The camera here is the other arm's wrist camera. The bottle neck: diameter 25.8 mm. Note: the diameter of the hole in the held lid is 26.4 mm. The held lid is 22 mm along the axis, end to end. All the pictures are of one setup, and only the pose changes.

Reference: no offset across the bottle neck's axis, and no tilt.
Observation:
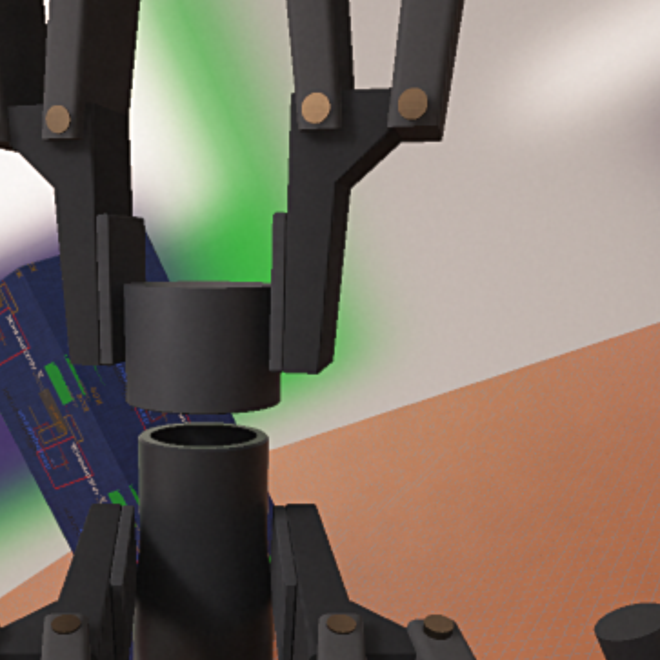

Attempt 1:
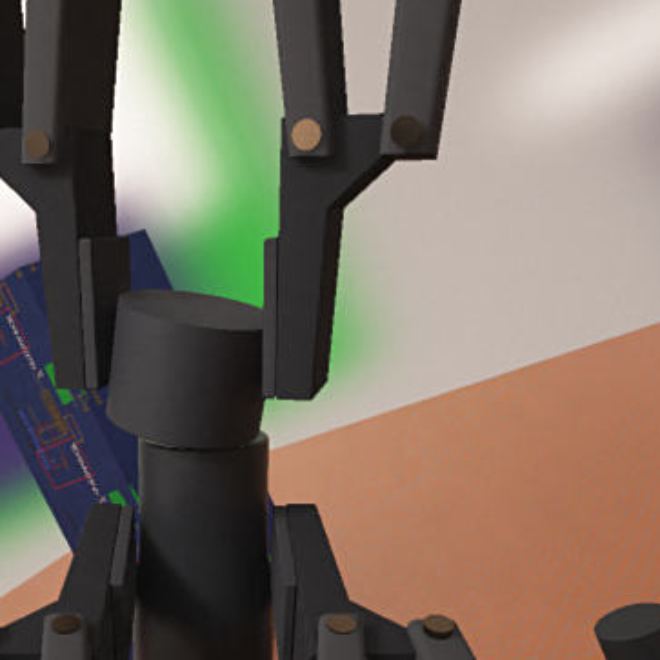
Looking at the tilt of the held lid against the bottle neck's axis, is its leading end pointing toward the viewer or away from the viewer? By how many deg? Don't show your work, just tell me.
8° away

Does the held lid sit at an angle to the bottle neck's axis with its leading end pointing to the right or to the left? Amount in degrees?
8° left

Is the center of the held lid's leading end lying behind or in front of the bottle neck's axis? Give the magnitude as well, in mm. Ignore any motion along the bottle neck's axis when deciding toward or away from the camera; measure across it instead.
1 mm in front
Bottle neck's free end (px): (203, 434)
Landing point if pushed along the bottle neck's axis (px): (183, 436)

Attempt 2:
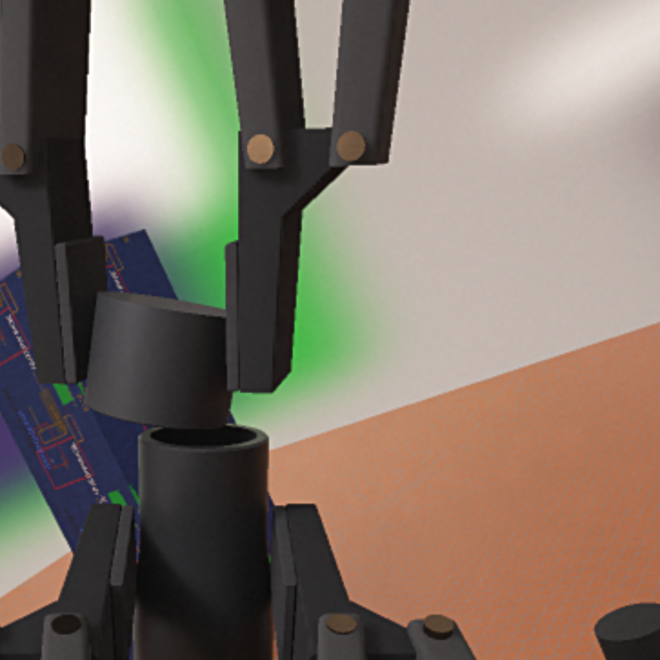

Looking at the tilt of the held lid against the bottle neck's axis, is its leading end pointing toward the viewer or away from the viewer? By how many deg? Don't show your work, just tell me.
1° away

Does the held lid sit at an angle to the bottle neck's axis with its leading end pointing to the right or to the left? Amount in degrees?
9° left

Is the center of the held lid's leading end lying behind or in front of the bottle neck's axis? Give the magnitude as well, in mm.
10 mm behind
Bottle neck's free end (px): (203, 434)
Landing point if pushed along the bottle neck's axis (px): (156, 424)

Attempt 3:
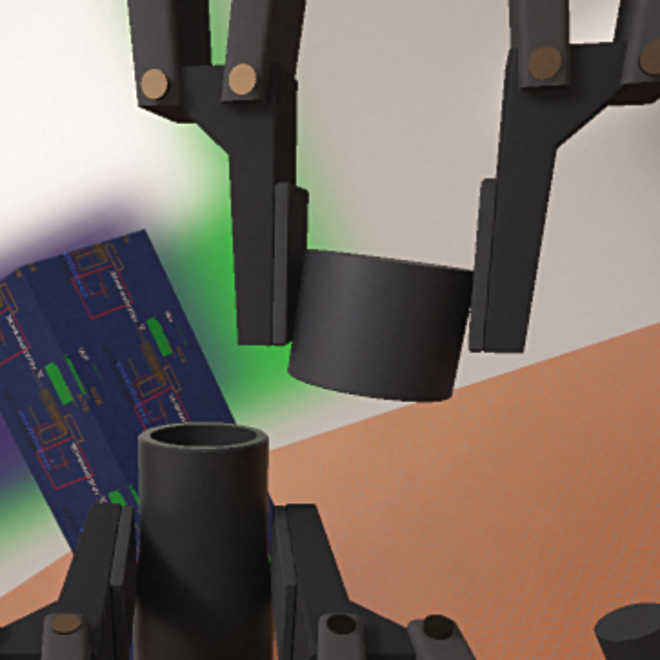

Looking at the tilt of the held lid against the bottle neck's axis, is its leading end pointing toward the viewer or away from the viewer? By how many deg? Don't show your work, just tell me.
1° away

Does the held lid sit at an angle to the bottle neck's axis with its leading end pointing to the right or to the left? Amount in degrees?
7° left

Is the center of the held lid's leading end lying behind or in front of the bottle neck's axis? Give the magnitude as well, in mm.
6 mm in front
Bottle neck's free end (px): (203, 434)
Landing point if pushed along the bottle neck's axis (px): (365, 445)

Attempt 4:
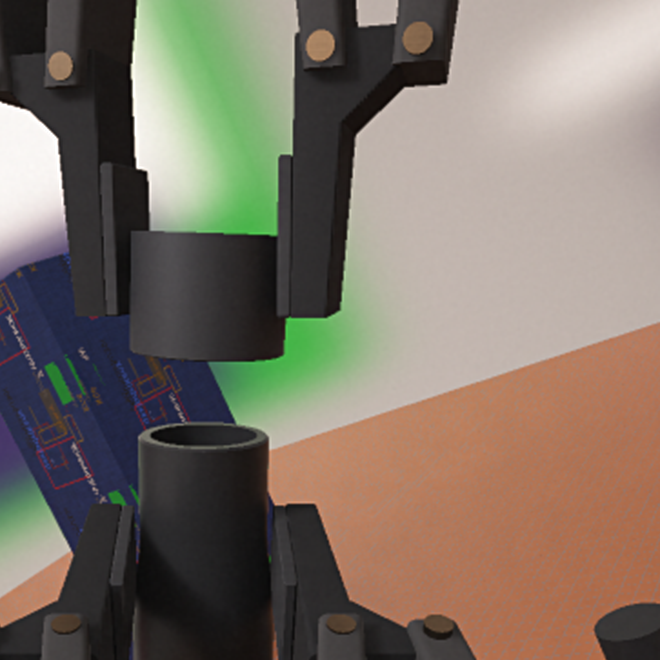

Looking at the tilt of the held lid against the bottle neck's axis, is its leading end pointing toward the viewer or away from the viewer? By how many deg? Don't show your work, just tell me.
0°

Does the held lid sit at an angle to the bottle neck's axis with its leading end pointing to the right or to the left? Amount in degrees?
2° left

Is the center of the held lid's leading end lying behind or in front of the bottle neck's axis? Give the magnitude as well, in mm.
2 mm behind
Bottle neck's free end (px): (203, 434)
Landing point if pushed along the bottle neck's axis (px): (206, 432)
